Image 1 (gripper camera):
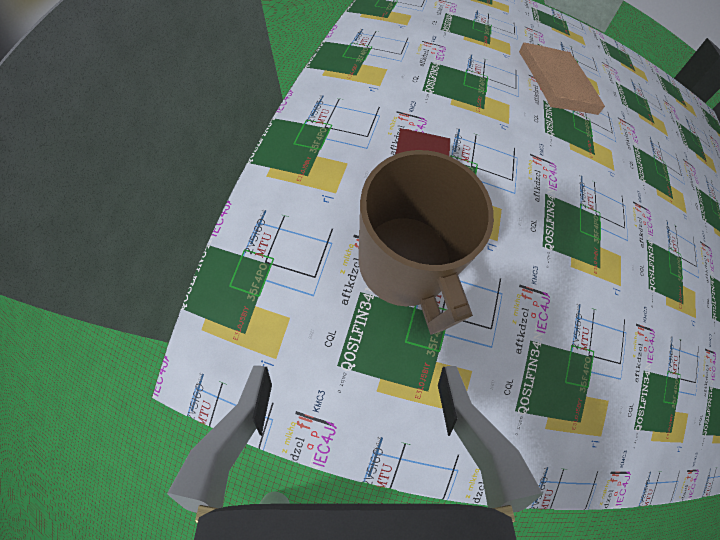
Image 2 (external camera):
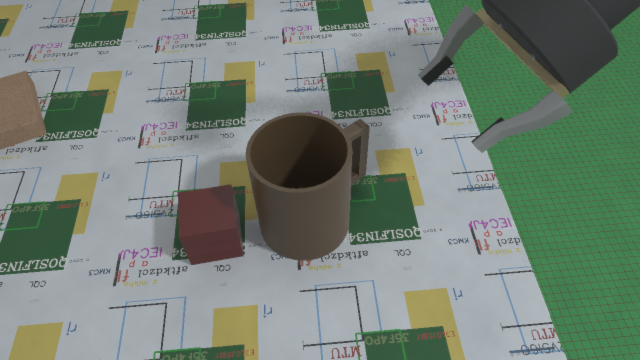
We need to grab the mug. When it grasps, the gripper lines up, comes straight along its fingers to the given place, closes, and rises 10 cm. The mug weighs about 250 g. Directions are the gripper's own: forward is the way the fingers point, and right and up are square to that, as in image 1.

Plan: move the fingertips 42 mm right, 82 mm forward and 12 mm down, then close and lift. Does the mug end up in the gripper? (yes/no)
yes
